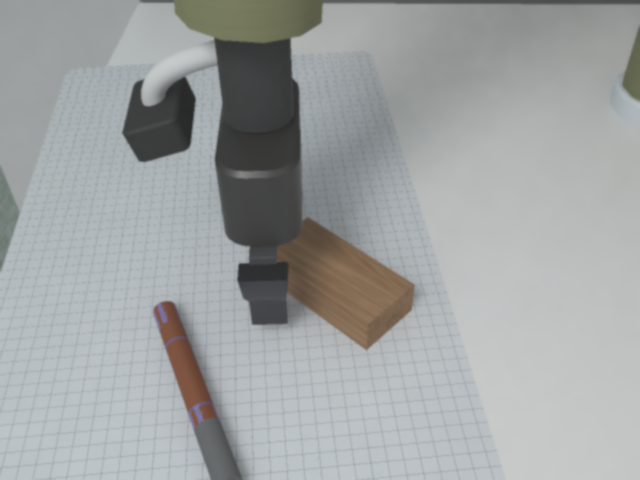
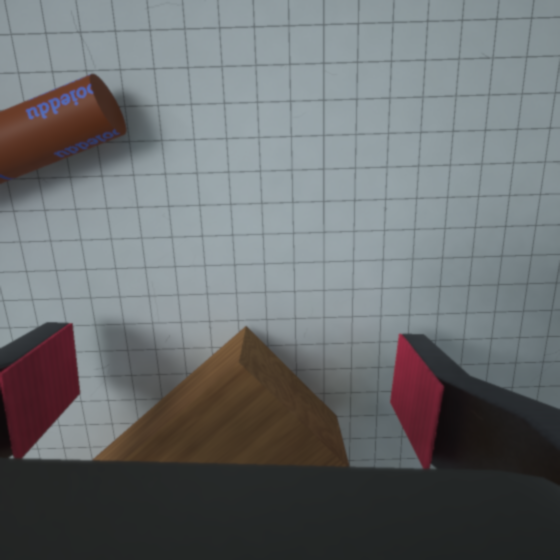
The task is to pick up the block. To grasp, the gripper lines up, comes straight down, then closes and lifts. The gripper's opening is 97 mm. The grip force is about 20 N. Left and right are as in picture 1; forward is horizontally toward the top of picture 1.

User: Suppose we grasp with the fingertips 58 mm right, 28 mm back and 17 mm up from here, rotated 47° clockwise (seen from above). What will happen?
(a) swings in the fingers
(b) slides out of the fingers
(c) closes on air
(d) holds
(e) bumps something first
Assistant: c
